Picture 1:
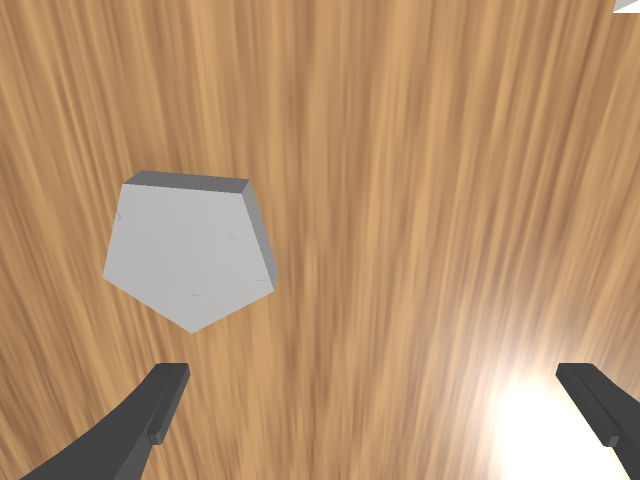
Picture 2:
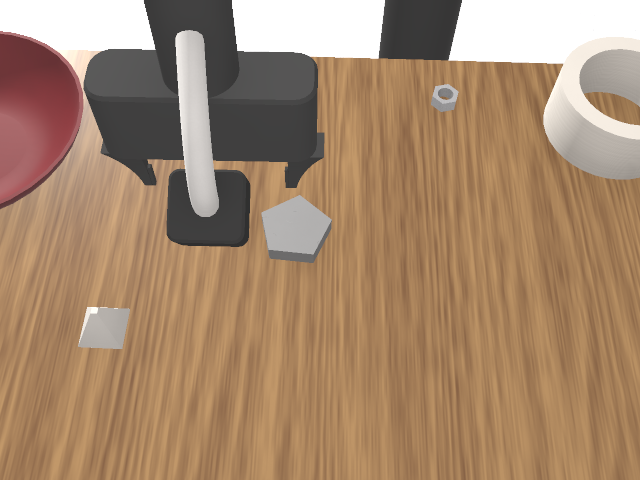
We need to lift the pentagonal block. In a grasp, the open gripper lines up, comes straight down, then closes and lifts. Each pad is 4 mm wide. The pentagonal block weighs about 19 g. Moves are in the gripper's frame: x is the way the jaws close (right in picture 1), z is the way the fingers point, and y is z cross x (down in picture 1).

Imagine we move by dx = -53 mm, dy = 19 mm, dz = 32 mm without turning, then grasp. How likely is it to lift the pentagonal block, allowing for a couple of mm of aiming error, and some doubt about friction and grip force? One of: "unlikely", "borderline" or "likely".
unlikely

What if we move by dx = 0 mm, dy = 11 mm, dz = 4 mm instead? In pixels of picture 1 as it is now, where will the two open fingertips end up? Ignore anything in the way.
(199, 386) and (536, 387)

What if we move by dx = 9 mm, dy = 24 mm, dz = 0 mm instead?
(235, 434) and (568, 435)
